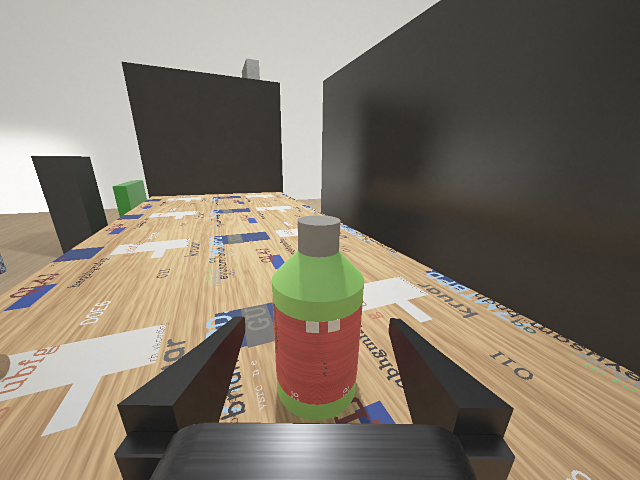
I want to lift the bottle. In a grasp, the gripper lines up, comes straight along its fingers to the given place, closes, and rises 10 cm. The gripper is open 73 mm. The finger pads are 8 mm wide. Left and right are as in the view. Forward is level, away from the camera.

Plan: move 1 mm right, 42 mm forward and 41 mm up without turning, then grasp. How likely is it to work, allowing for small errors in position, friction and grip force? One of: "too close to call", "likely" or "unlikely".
unlikely

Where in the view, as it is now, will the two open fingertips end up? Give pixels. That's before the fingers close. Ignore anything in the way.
[260, 223] and [378, 224]

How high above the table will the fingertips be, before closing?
137 mm

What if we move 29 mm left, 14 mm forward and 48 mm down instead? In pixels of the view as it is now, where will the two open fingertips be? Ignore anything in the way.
[211, 373] and [329, 374]

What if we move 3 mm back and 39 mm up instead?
[236, 253] and [399, 256]

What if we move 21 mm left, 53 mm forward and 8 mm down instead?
[238, 284] and [339, 285]

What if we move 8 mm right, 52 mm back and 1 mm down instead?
[223, 434] and [461, 436]

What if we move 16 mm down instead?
[247, 348] and [385, 350]

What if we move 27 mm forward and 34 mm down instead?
[261, 340] and [372, 342]

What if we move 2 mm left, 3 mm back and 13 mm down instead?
[240, 348] and [383, 349]

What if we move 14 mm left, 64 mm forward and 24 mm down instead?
[253, 297] and [346, 298]
